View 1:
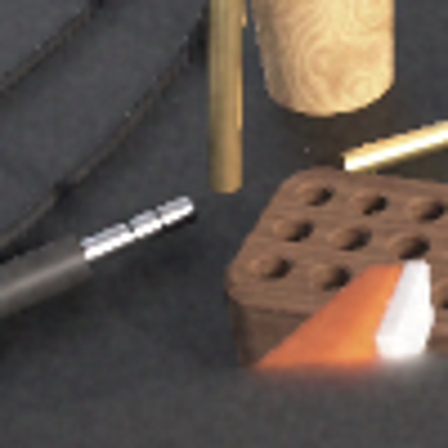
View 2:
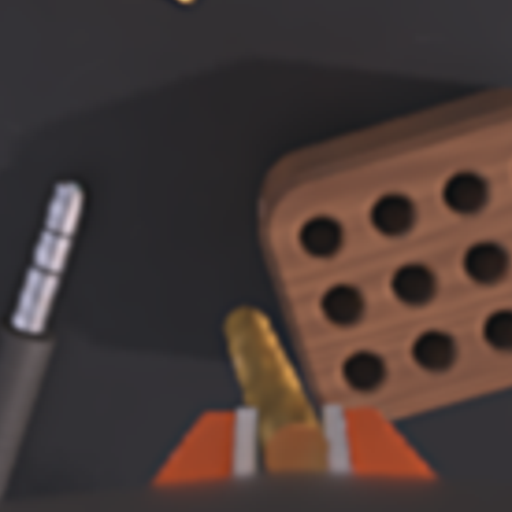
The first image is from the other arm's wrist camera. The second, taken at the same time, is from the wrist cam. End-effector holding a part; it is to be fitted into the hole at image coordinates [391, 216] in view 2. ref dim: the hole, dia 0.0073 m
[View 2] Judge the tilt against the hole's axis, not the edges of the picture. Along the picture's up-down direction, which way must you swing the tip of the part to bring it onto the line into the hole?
Upward
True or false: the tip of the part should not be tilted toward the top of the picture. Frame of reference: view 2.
False
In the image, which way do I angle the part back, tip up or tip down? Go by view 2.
Tip up
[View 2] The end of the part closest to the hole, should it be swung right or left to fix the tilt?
It should be swung right.
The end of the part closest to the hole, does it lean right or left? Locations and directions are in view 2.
It leans left.
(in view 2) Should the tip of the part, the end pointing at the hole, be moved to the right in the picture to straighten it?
Yes
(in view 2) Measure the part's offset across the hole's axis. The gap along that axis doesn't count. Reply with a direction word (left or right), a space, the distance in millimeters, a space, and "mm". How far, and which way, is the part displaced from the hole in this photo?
left 23.4 mm
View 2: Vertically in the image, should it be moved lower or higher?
Higher
